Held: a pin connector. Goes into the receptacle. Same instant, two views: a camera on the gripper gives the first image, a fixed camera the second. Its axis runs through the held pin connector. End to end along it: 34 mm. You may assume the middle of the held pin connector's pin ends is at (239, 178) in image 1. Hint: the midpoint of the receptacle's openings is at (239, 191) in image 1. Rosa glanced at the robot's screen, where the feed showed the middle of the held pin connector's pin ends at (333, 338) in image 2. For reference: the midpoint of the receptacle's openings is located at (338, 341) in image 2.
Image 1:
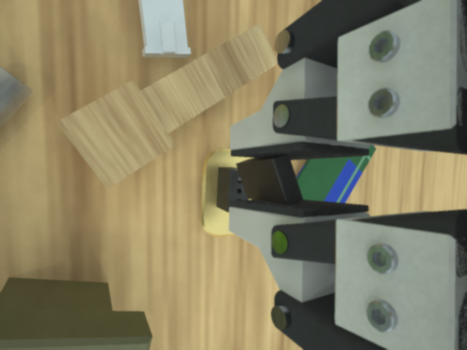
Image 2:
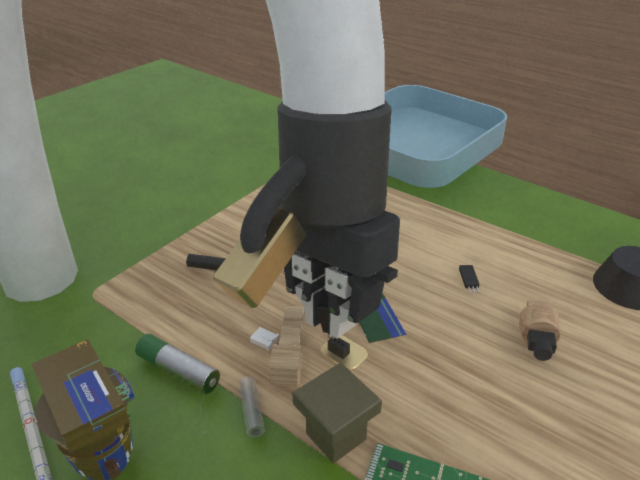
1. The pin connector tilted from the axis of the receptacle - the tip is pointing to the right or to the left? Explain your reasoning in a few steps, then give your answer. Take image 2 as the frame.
Tip at (333, 338)
30 mm back along its center line: (326, 309)
If it were straight, that would be at (333, 308)
The difference has a component of 7.4 px to the left
At about 1.44 px/mm, that's 7.4 / 1.44 = 5.1 mm
Its tail end leans asin(5.1 / 30) = 10° that way, so its tip points to the right
Answer: Right

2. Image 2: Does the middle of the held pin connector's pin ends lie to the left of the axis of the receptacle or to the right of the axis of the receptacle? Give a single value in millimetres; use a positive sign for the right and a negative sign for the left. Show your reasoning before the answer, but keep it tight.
Tip at (333, 338), receptacle at (338, 341)
Gap along the axis ≈ 1.3 mm
Pushed straight in, it lands at (333, 339)
Its miss has a component of 5.6 px to the left
Scale that way ≈ 1.37 px/mm
Offset = 5.6 / 1.37 = 4.1 mm
Answer: -4.1

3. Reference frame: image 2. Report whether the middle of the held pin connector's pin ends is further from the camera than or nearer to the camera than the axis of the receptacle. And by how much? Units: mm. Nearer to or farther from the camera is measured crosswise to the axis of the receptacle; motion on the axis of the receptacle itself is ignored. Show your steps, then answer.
Image 2: tip at (333, 338), receptacle at (338, 341)
Image 1: tip at (239, 178), receptacle at (239, 191)
Let g be the gap along the axis, d the offset away from image 2's camera, and s the offset to the right in image 2
s ≈ -4.1 mm
In image 2 it looks 2.3 mm out along the axis: 0.69 g + 0.72 d + 0.01 s = 2.3
In image 1 it looks -3.9 mm across the axis (down is positive): -0.82 d + 0.57 s = -3.9
Solving: g = 1.4 mm, d = 1.9 mm
Answer: Further, 1.9 mm

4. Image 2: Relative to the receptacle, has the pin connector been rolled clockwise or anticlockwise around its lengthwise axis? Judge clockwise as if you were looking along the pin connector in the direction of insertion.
Anticlockwise

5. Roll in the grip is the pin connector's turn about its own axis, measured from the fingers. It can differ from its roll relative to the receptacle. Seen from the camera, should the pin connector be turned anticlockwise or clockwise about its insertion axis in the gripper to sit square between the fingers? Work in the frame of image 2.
Clockwise

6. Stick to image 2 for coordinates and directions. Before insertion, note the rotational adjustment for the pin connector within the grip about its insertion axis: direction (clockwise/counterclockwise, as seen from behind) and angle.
Clockwise, 21°

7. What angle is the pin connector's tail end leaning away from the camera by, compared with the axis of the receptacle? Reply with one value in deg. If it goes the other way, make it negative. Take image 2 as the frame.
-2
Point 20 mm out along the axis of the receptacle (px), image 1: (272, 201)
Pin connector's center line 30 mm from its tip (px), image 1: (280, 179)
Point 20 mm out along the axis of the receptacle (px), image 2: (339, 321)
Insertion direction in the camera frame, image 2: [0.01, 0.81, 0.59]
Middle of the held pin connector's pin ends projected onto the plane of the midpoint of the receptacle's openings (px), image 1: (237, 178)
